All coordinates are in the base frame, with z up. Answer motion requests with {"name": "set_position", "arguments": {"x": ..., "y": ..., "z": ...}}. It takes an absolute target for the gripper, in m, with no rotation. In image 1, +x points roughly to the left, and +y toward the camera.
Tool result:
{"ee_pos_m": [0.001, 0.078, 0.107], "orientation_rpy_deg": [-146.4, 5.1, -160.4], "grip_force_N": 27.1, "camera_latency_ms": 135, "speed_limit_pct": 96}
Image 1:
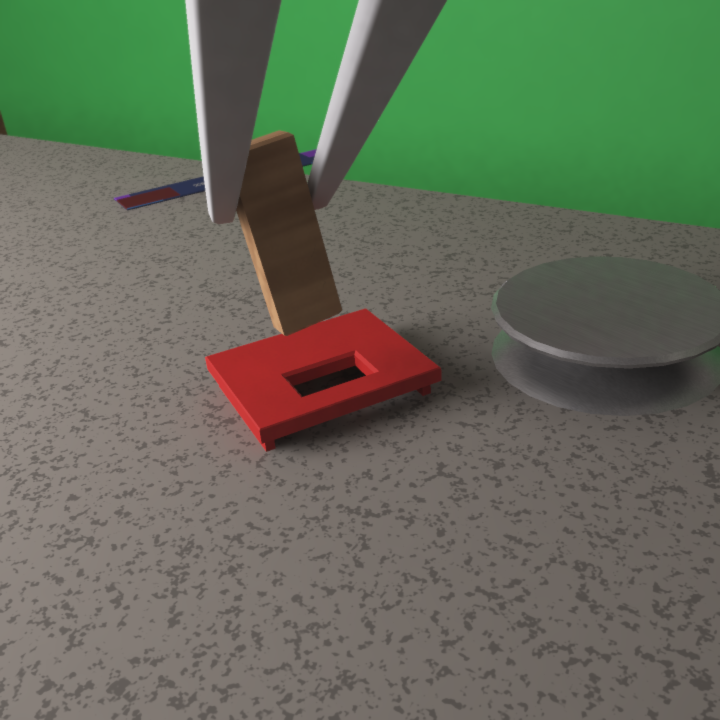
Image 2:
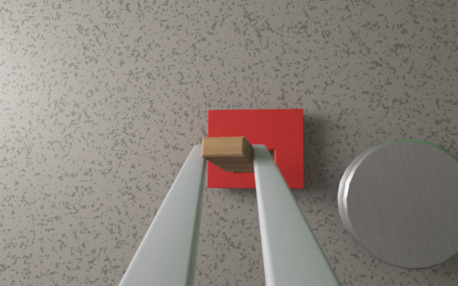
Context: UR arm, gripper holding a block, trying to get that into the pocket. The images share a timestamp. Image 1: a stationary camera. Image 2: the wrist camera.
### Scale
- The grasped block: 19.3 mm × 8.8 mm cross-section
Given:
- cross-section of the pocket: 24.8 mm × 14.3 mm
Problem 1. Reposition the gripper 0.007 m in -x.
{"name": "set_position", "arguments": {"x": -0.006, "y": 0.078, "z": 0.107}}

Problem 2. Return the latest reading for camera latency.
135 ms

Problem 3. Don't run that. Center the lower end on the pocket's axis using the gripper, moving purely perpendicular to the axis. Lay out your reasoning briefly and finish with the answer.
Now at [0.001, 0.078, 0.107]
Move by [-0.005, -0.004, 0.000]
x: 0.001 - 0.005 = -0.004
y: 0.078 - 0.004 = 0.074
z: 0.107 + 0.000 = 0.107
Answer: {"name": "set_position", "arguments": {"x": -0.004, "y": 0.074, "z": 0.107}}
